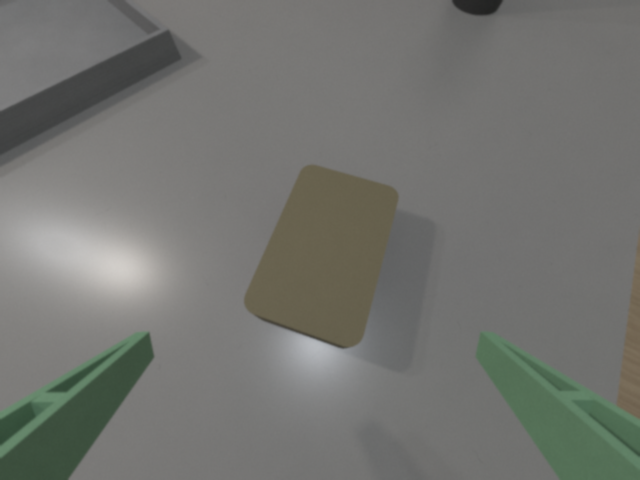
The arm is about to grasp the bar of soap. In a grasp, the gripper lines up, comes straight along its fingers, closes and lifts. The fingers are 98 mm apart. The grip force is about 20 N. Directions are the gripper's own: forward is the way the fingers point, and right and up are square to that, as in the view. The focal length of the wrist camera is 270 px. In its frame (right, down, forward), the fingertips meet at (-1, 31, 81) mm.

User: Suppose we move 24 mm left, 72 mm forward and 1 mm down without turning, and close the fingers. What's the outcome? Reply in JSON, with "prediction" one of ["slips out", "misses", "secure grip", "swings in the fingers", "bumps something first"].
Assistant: {"prediction": "bumps something first"}
